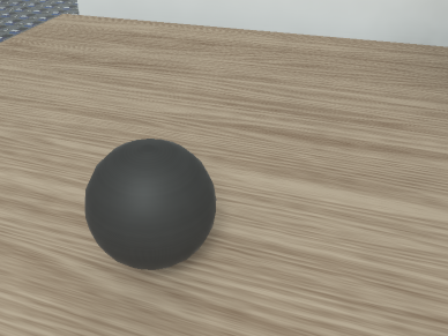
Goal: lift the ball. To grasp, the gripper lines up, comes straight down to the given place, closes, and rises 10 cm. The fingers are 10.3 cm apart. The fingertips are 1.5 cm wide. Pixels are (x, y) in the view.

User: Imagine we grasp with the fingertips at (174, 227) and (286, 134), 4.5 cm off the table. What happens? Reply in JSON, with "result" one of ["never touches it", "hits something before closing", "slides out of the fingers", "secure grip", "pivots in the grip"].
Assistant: {"result": "hits something before closing"}
